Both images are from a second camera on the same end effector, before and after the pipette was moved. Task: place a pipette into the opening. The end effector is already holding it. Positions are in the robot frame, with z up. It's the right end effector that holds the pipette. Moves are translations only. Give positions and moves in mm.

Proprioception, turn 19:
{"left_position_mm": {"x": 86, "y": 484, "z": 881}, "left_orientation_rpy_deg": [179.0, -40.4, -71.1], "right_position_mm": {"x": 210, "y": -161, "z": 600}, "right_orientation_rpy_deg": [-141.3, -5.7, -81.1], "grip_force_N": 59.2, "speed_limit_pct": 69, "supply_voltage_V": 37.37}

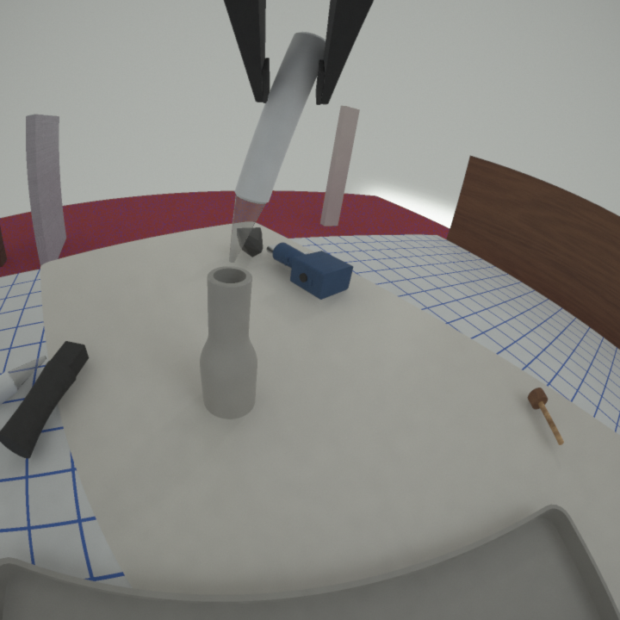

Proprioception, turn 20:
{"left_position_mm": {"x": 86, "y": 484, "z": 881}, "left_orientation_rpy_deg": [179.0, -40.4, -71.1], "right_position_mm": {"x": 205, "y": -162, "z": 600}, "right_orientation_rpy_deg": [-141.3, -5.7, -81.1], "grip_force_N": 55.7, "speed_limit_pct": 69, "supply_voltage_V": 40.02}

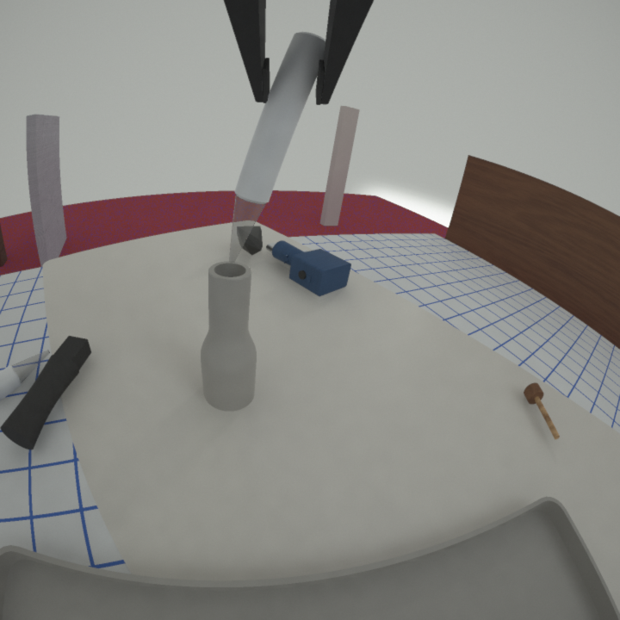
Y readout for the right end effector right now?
-162 mm

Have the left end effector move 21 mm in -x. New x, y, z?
{"x": 65, "y": 484, "z": 881}
